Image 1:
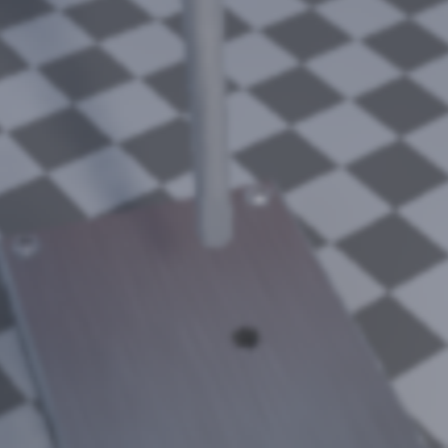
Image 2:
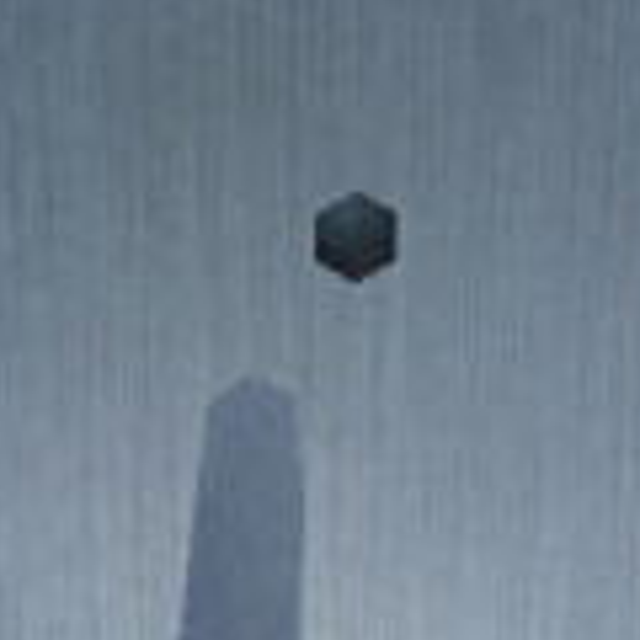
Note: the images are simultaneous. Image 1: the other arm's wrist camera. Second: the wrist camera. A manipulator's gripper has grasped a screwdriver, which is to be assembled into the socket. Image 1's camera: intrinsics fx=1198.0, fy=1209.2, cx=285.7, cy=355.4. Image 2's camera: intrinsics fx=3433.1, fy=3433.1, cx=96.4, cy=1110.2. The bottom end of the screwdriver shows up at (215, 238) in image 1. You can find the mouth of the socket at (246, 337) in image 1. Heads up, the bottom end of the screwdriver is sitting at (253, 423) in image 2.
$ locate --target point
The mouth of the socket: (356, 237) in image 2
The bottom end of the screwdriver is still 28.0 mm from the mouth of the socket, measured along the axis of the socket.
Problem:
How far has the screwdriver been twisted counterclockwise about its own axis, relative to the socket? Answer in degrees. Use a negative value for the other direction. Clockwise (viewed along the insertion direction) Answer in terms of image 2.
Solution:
+5
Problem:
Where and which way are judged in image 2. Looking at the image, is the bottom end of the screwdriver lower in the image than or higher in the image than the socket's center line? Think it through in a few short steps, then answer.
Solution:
Tip at (253, 423), socket at (356, 237)
Gap along the axis ≈ 28.0 mm
Pushed straight in, it lands at (243, 291)
Its miss has a component of 54.2 px down in the image
Scale that way ≈ 16.48 px/mm
Offset = 54.2 / 16.48 = 3.3 mm
Answer: lower
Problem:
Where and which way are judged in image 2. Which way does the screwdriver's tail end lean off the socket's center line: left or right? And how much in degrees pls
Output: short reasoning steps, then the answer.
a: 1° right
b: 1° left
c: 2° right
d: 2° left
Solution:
Tip at (253, 423)
30 mm back along its center line: (243, 600)
If it were straight, that would be at (268, 610)
The difference has a component of 25.1 px left
At about 21.77 px/mm, that's 25.1 / 21.77 = 1.2 mm
Its tail end leans asin(1.2 / 30) = 2° that way, so its tip points right
Answer: d
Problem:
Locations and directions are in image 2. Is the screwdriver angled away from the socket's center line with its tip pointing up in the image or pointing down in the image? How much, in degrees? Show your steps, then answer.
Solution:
Tip at (253, 423)
30 mm back along its center line: (243, 600)
If it were straight, that would be at (268, 610)
The difference has a component of 9.4 px up in the image
At about 20.77 px/mm, that's 9.4 / 20.77 = 0.5 mm
Its tail end leans asin(0.5 / 30) = 1° that way, so its tip points down in the image
Answer: down, 1°
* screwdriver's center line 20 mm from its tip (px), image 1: (209, 133)
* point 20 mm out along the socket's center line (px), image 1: (248, 253)
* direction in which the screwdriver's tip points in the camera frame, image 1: [0.00, 0.68, 0.74]
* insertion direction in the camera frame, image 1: [-0.04, 0.68, 0.74]
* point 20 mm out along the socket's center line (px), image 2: (374, 324)
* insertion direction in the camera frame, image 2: [0.02, -0.46, 0.89]
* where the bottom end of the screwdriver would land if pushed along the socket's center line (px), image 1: (215, 359)
